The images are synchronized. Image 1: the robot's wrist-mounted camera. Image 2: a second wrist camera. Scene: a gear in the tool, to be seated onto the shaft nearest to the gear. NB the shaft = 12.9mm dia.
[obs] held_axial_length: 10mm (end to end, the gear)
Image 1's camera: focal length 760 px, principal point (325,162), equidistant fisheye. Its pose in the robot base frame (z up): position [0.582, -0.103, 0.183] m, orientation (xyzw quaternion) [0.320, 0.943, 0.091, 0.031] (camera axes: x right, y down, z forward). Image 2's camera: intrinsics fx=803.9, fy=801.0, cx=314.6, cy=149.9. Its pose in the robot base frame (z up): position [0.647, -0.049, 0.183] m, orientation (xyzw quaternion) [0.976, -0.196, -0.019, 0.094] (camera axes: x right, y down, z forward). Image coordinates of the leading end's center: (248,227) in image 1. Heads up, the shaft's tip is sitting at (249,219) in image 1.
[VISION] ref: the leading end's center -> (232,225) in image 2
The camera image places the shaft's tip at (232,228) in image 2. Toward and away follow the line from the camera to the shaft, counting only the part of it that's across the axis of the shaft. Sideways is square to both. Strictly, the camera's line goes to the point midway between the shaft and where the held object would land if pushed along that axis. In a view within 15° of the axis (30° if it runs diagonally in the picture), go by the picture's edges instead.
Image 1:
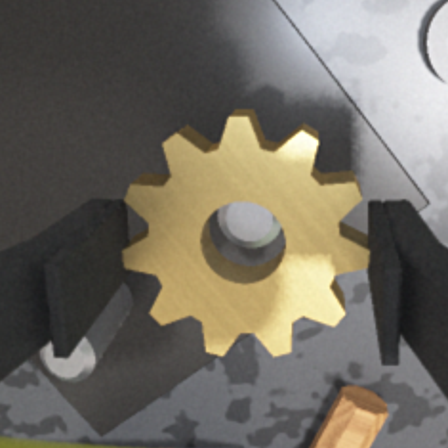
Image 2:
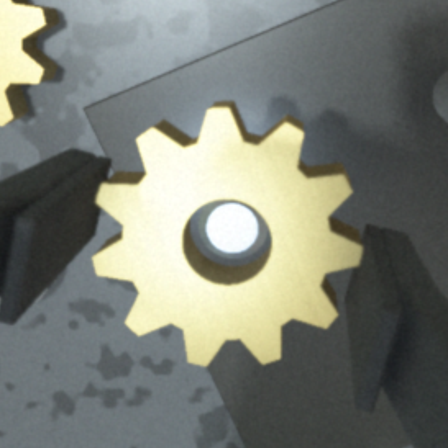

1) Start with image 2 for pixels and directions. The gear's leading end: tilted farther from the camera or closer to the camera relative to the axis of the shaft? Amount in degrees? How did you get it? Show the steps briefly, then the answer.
If it were straight, the gear would be seen about 17° from end-on
It's seen about 17° from end-on
Its rear end leans 17 - 17 = 0°
Answer: 0°
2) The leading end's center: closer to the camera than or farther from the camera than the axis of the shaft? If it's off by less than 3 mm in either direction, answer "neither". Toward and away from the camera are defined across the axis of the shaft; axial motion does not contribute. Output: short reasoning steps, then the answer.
Image 2: leading end at (232,225), shaft at (232,228)
Image 1: leading end at (248,227), shaft at (249,219)
Let g be the gap along the axis, d the offset away from image 2's camera, and s the offset to the right in image 2
s ≈ -0.1 mm
In image 2 it looks -0.5 mm out along the axis: 0.3 g + 0.95 d = -0.5
In image 1 it looks 1.6 mm out along the axis: 0.28 g - 0.92 d + 0.26 s = 1.6
Solving: g = 2.0 mm, d = -1.2 mm
Answer: neither
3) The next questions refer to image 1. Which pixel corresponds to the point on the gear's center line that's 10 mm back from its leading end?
(243,243)
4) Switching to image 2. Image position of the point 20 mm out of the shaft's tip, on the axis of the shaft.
(219,264)
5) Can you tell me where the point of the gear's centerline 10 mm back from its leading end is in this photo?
(226,242)
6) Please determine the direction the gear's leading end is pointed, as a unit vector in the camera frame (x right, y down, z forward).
[0.00, -0.19, 0.98]
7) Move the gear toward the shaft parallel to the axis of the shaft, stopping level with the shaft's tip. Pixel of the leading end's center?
(233,222)
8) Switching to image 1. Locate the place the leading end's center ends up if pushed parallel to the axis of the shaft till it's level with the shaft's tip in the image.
(249,224)
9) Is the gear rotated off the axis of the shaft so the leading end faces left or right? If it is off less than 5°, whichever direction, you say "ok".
ok
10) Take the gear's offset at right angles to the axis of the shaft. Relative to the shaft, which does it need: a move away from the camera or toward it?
toward
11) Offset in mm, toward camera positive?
-1.1 mm
